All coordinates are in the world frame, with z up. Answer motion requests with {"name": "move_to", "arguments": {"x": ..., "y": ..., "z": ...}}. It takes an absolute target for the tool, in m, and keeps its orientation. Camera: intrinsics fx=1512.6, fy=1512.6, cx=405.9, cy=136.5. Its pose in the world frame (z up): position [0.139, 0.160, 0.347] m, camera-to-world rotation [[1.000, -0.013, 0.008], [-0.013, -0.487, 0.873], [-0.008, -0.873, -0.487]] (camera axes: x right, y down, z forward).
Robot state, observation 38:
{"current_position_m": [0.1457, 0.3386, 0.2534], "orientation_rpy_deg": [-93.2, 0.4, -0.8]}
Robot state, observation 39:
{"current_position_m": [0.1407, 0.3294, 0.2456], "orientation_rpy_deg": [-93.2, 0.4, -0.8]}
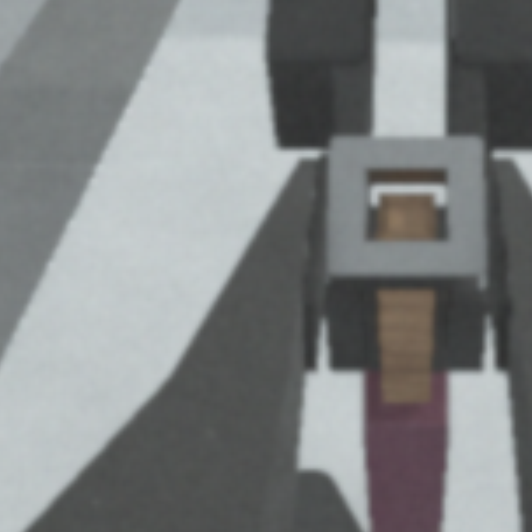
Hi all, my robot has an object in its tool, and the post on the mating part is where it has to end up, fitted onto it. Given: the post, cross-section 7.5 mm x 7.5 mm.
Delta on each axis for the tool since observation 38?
[-0.0050, -0.0092, -0.0078]
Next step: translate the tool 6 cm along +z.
{"name": "move_to", "arguments": {"x": 0.1407, "y": 0.3294, "z": 0.3056}}
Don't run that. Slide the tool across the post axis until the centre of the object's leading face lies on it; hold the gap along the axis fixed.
{"name": "move_to", "arguments": {"x": 0.1407, "y": 0.3307, "z": 0.2463}}
